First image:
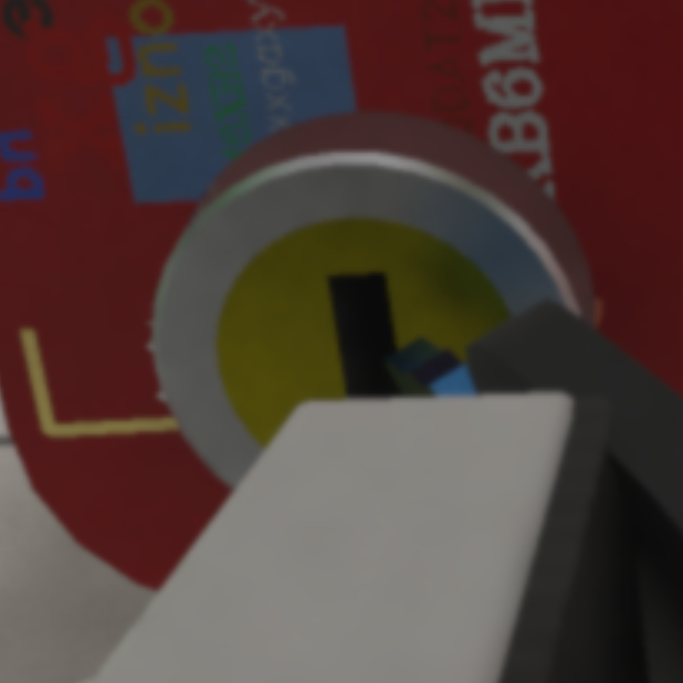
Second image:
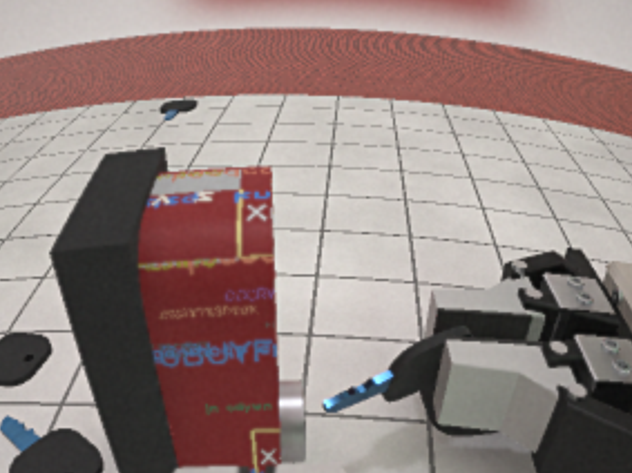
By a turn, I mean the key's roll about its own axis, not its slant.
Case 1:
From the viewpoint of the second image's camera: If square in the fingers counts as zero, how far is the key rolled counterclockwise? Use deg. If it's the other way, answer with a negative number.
-19

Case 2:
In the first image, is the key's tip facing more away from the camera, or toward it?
Away

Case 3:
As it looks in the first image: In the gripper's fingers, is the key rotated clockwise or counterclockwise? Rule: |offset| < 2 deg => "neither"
Counterclockwise
